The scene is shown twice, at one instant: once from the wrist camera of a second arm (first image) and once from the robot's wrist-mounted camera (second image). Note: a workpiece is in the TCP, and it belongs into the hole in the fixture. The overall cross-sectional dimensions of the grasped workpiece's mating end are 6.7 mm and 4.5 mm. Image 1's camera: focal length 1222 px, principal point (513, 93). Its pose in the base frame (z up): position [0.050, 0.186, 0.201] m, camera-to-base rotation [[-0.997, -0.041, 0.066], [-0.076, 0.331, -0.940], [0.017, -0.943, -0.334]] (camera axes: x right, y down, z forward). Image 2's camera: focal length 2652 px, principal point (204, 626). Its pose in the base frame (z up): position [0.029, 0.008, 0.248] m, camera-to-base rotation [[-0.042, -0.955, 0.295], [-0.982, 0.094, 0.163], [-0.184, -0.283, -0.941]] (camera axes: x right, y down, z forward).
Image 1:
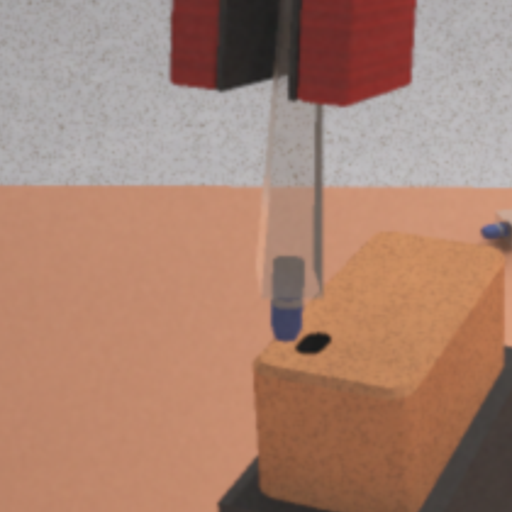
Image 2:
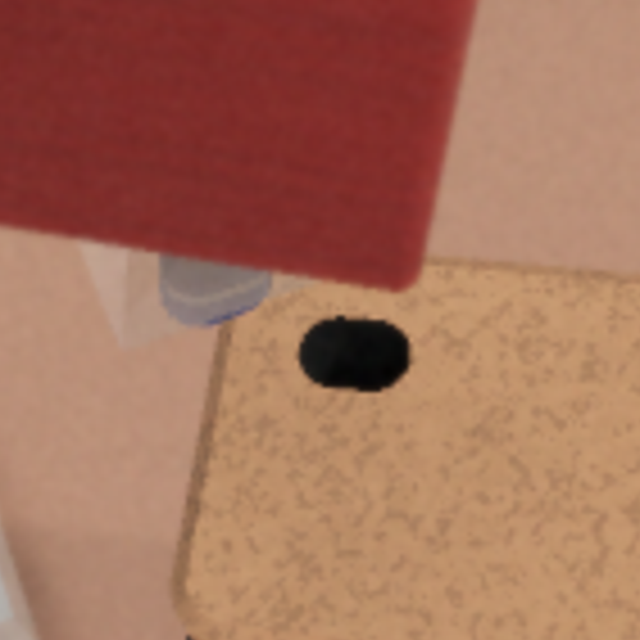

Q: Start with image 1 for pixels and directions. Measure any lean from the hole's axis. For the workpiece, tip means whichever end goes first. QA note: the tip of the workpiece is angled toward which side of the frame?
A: Left
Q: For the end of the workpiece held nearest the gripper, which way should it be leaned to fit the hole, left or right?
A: left
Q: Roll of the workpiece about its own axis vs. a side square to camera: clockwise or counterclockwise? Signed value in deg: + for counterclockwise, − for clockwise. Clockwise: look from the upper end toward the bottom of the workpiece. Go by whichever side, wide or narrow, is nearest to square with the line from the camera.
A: 5.1
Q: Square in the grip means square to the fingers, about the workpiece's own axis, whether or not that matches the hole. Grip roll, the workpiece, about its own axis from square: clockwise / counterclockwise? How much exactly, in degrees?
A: 31.3 degrees counterclockwise
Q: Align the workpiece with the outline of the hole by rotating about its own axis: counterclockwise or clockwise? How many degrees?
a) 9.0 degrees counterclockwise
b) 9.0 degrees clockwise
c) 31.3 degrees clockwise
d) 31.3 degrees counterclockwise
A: c
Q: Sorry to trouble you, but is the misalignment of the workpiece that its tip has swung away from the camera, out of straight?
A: No
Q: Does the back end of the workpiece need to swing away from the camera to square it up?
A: No
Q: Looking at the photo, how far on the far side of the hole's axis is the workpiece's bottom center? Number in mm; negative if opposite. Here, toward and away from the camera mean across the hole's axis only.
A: -6.5
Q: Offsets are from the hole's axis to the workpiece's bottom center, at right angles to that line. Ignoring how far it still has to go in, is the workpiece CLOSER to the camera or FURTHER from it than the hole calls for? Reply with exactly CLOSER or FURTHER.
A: CLOSER
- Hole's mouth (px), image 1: (313, 343)
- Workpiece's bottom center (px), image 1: (285, 336)
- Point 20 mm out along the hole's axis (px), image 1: (308, 225)
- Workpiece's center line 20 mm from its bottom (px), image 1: (291, 204)
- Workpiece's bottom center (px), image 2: (216, 297)
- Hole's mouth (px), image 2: (354, 354)
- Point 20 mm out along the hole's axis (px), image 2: (305, 211)
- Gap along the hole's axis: 5.5 mm
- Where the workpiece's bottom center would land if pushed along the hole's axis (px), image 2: (232, 333)
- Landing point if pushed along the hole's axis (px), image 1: (287, 368)
